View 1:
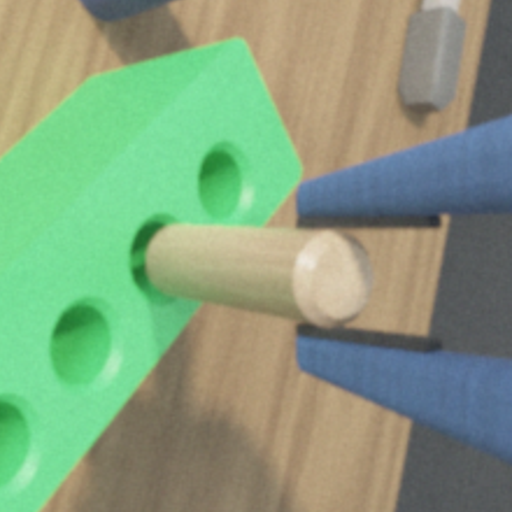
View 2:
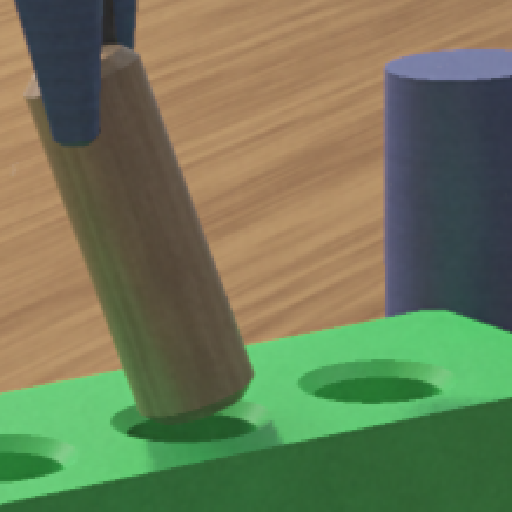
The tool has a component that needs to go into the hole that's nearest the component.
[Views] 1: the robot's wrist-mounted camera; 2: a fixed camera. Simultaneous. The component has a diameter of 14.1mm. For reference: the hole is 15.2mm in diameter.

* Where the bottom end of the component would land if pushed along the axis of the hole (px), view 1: (166, 259)
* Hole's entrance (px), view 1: (162, 259)
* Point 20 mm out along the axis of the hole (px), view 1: (250, 262)
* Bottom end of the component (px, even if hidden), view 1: (173, 260)

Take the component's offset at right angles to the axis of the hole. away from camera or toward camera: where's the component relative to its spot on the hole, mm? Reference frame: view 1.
away from camera, 1.3 mm

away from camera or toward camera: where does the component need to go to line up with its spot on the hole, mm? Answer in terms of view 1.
toward camera, 1.3 mm
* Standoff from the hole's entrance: 1.6 mm
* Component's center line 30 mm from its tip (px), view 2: (113, 162)

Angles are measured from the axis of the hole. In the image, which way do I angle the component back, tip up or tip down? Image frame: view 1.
Tip down
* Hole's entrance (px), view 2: (190, 418)
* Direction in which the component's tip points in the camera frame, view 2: [0.34, 0.94, 0.04]
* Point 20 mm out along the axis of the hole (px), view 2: (179, 248)
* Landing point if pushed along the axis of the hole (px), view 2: (202, 419)

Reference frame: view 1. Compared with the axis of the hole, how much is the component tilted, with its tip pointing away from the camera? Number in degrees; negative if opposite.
16
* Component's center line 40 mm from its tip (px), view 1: (330, 278)
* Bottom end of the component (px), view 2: (201, 405)

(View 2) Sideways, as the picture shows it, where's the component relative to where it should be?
Too far right

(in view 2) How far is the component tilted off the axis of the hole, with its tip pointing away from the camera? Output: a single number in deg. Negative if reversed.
-1
